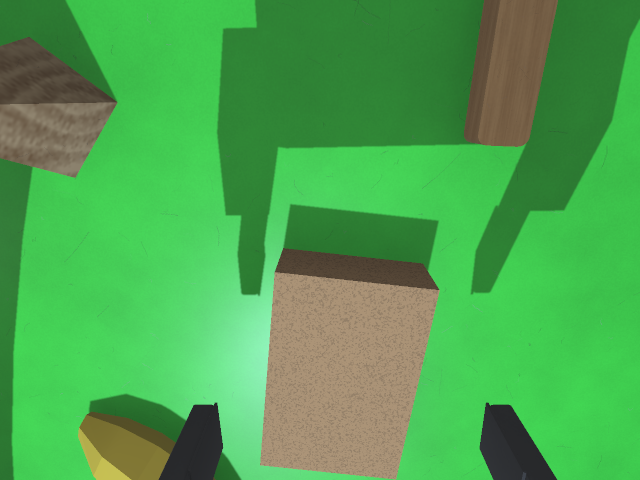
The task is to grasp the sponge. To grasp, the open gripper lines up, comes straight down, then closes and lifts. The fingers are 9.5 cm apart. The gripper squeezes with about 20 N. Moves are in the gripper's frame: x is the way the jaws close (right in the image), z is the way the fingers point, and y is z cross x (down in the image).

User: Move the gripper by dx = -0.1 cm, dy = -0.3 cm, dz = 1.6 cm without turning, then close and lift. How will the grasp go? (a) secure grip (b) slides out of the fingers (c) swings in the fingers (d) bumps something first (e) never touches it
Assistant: e
